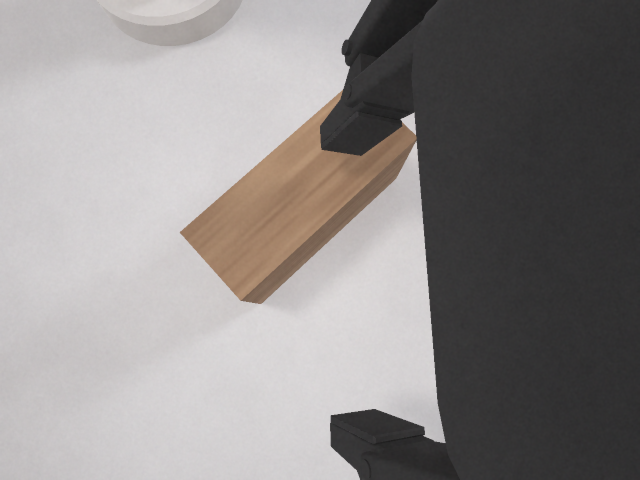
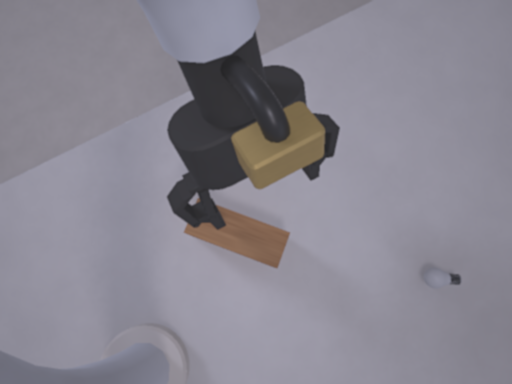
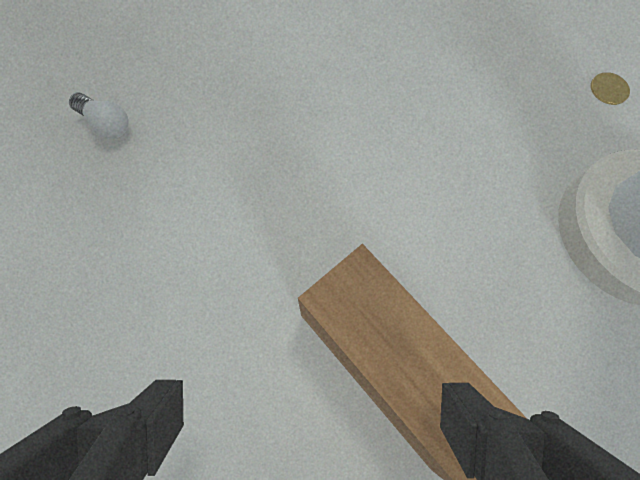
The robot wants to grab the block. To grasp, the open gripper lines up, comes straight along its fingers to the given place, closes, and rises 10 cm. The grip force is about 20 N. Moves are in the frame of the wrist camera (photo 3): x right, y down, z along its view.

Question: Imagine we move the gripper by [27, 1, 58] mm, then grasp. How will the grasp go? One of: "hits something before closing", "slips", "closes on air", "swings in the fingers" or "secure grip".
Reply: hits something before closing

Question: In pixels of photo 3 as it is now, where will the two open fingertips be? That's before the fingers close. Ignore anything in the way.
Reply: [278, 356] and [461, 358]

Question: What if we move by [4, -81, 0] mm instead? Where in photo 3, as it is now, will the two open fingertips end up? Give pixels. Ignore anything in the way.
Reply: [195, 171] and [452, 176]

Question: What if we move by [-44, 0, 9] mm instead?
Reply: [72, 393] and [315, 395]
